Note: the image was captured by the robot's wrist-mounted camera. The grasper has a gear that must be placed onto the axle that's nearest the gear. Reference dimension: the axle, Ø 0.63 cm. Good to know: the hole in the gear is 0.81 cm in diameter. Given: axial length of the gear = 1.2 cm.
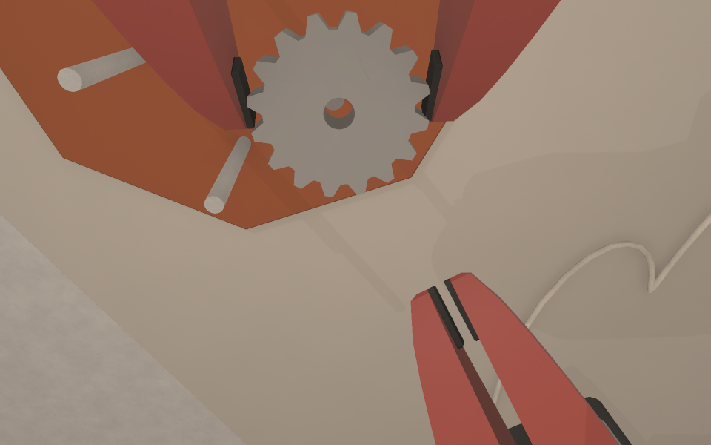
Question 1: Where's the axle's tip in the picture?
(333, 99)

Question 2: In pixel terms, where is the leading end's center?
(338, 103)

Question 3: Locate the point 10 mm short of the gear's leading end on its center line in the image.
(339, 111)

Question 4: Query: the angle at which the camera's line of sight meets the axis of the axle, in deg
13

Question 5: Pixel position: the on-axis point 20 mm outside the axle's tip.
(336, 117)

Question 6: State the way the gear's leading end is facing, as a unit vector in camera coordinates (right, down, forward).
[-0.03, -0.47, 0.88]

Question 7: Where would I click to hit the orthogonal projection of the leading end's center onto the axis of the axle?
(334, 103)

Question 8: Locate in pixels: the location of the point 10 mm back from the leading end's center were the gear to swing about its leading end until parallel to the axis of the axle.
(340, 112)

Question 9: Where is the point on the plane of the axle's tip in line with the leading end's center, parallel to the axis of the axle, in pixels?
(337, 99)

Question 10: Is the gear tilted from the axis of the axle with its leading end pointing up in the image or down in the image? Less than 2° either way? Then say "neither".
neither

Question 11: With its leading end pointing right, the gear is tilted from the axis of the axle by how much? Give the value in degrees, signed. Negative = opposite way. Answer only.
2

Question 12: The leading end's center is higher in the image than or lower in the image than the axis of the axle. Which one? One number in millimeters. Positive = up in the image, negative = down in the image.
0.0
